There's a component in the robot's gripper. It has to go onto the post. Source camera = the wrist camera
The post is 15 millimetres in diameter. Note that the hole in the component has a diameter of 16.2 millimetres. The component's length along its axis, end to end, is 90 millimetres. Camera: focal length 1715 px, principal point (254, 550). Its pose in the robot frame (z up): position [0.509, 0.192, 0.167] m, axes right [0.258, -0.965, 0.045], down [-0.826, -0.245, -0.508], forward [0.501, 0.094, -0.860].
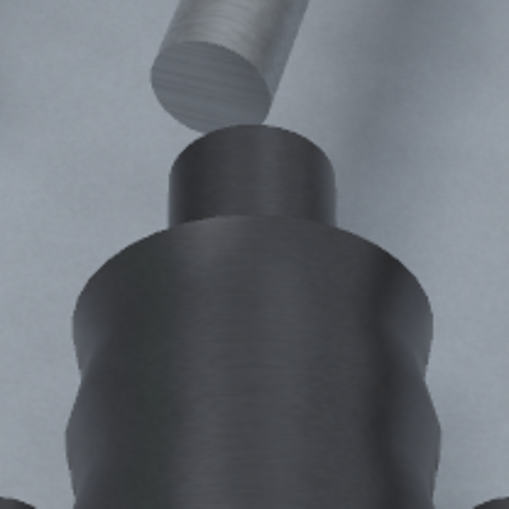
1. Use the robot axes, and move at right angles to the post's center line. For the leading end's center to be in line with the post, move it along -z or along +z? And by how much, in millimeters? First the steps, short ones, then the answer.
Move right ≈ -8.4 mm, along [0.00, -0.98, -0.22]
Move farther from the camera ≈ 0.1 mm, along [0.00, 0.22, -0.98]
z: -8.4 × -0.22 + 0.1 × -0.98 = 1.8 mm
So: +z, 1.8 mm
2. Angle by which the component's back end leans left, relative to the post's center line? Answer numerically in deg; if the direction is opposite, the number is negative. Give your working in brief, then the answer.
Leading end at (252, 182)
30 mm back along its center line: (253, 391)
If it were straight, that would be at (180, 381)
The difference has a component of 71.3 px right
At about 9.25 px/mm, that's 71.3 / 9.25 = 7.7 mm
Its back end leans asin(7.7 / 30) = 15° that way, so its leading end points left
So: -15
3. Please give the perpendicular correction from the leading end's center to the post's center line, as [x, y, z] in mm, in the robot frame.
[0.0, 8.2, 1.7]
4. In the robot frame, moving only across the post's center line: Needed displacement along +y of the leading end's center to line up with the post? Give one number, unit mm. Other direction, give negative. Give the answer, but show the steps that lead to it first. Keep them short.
Move right ≈ -8.4 mm, along [0.00, -0.98, -0.22]
Move farther from the camera ≈ 0.1 mm, along [0.00, 0.22, -0.98]
y: -8.4 × -0.98 + 0.1 × 0.22 = 8.3 mm
So: 8.3
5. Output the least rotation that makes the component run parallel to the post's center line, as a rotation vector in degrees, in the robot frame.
[0, 0, -15]
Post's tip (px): (210, 90)
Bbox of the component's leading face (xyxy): [168, 122, 335, 237]
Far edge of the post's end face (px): (196, 131)
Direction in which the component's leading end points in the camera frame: [0.00, -0.86, 0.51]
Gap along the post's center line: 11.1 mm
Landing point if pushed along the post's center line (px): (276, 116)
